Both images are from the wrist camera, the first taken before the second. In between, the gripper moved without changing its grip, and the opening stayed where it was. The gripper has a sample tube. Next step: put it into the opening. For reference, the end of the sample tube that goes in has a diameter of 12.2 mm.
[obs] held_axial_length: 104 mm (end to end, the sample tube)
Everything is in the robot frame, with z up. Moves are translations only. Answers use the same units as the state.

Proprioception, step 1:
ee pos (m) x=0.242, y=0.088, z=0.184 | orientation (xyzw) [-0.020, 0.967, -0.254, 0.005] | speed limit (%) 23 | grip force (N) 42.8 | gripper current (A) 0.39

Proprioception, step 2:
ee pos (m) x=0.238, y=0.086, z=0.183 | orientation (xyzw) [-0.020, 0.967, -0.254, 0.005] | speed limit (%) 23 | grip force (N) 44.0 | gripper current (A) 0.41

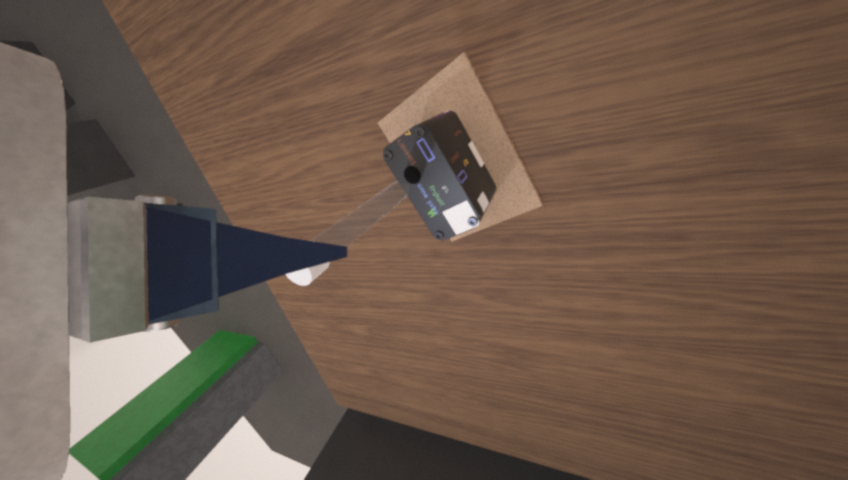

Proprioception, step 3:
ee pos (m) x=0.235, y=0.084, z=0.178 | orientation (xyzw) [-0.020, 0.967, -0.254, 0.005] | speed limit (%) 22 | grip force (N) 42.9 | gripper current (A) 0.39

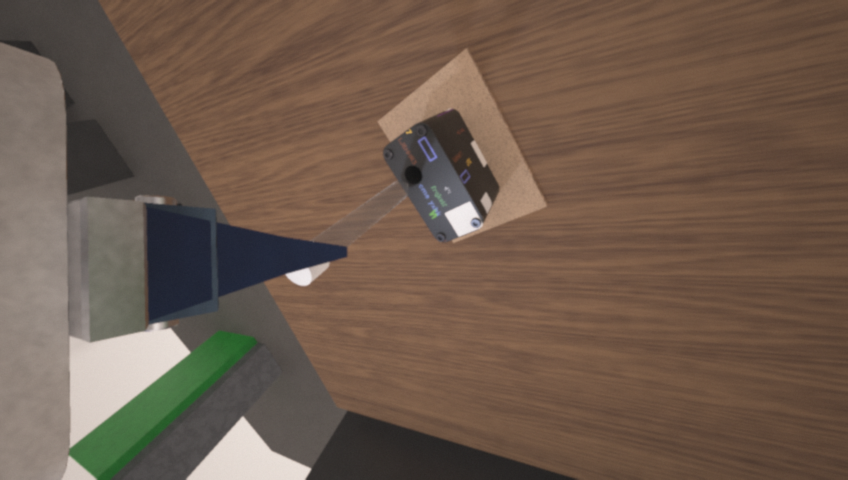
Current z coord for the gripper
0.178 m
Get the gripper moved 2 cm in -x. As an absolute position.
x=0.215, y=0.084, z=0.178
